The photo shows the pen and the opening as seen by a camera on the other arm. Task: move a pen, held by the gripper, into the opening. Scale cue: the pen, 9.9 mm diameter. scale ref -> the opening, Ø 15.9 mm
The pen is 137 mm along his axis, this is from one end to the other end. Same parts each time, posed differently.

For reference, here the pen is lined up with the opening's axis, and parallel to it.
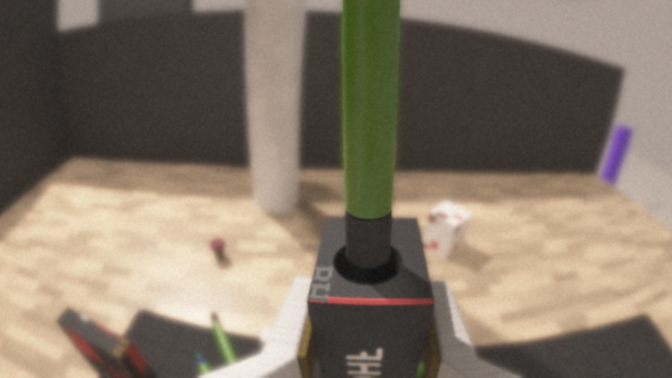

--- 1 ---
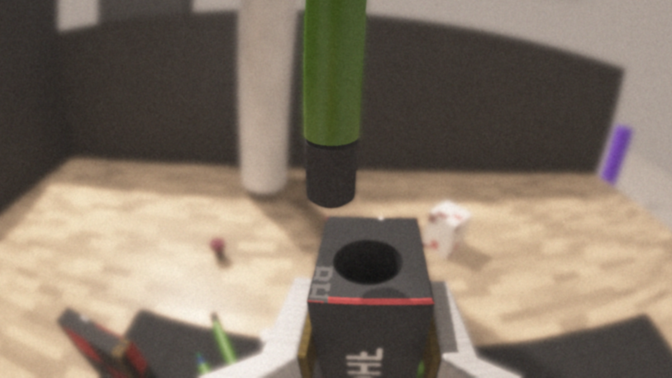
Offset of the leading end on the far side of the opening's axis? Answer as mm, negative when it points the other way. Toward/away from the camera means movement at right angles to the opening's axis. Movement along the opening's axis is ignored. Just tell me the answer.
0

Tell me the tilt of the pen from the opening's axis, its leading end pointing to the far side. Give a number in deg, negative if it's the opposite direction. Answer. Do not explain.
4

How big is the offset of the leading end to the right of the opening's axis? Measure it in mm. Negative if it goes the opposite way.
-8
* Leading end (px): x=330, y=197
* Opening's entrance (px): x=368, y=260

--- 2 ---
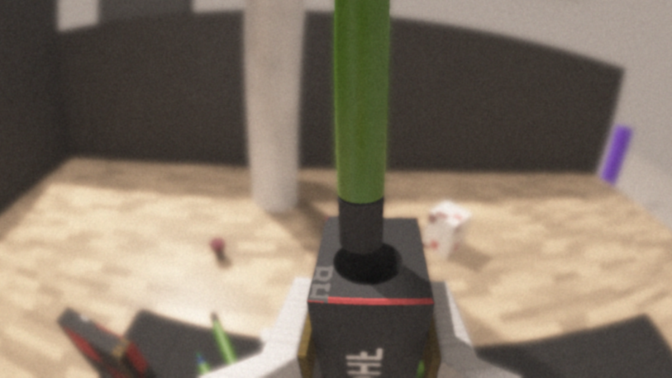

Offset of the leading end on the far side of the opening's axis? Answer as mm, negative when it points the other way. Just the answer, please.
2

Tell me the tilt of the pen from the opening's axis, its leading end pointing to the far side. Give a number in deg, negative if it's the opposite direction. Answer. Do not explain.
0

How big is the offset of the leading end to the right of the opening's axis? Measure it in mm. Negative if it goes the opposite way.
-2
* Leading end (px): x=361, y=243
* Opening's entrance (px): x=368, y=260

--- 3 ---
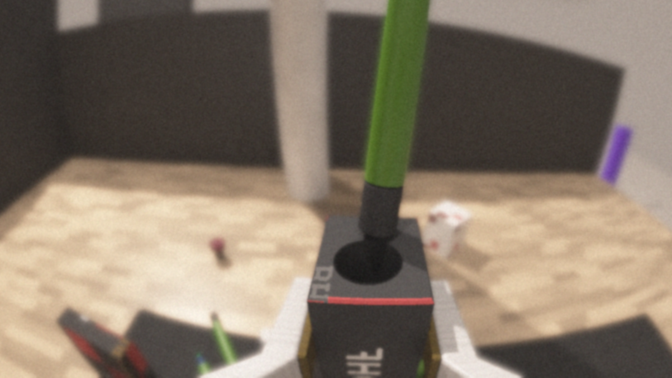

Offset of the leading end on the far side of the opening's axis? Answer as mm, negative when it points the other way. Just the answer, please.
10

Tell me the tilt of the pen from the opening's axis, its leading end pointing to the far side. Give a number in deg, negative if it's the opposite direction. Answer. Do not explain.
-10

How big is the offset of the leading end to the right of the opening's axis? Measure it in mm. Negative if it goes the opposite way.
2
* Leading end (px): x=376, y=231
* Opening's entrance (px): x=368, y=260

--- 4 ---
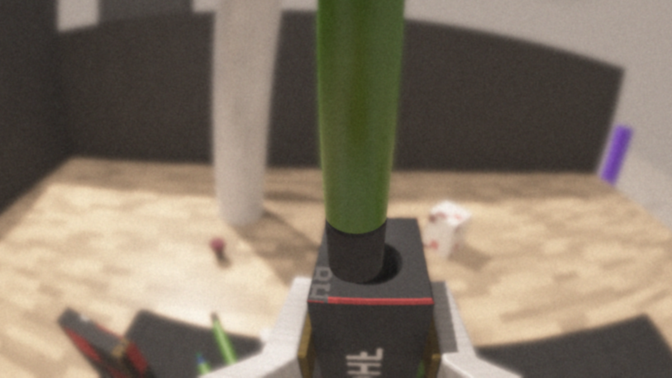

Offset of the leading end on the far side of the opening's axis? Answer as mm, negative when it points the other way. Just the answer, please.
-11

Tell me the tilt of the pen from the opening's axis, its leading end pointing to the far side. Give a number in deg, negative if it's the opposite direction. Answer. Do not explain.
10

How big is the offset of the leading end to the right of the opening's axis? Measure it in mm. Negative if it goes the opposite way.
-3
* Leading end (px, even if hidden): x=355, y=264
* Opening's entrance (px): x=368, y=260
